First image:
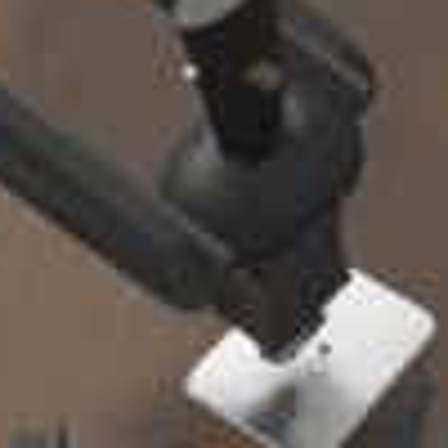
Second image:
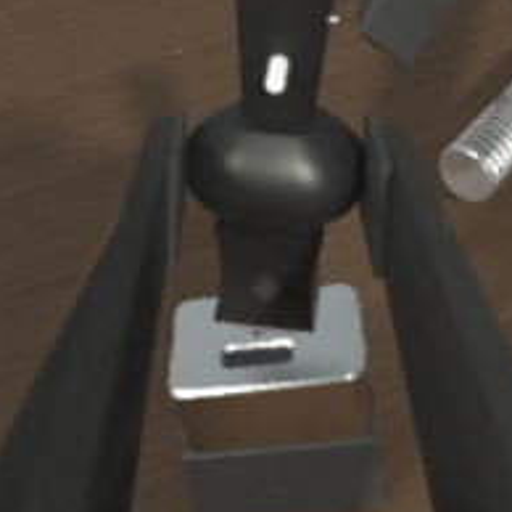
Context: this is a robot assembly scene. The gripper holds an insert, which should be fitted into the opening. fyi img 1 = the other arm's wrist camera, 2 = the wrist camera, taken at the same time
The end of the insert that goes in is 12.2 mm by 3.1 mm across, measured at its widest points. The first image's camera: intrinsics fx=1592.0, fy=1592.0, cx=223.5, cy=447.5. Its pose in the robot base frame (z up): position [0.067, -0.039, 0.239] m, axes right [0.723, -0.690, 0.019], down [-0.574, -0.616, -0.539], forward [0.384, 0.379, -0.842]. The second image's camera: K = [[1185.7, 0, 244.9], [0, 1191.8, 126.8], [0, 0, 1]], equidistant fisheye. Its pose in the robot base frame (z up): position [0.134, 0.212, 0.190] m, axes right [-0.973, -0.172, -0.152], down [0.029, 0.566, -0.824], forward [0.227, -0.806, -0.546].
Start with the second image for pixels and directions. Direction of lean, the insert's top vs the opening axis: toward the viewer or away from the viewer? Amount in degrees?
toward, 4°

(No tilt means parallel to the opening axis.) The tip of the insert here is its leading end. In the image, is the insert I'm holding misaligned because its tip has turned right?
No

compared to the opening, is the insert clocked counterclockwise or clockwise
clockwise

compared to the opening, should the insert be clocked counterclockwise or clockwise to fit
counterclockwise

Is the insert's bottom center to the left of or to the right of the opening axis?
right

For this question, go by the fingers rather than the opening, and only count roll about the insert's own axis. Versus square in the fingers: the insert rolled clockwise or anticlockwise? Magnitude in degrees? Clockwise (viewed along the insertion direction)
clockwise, 7°
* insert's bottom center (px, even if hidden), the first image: (287, 316)
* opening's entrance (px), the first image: (294, 331)
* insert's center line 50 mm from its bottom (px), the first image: (249, 113)
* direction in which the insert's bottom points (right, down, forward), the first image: [0.13, 0.44, 0.89]
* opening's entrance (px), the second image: (257, 354)
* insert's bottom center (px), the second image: (266, 326)
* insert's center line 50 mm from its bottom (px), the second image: (278, 99)
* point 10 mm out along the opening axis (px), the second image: (249, 315)
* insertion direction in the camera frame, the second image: [0.15, 0.82, 0.55]
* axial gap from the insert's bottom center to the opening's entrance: 6.7 mm
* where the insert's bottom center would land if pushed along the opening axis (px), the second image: (271, 352)
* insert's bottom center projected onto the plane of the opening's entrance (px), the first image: (285, 342)
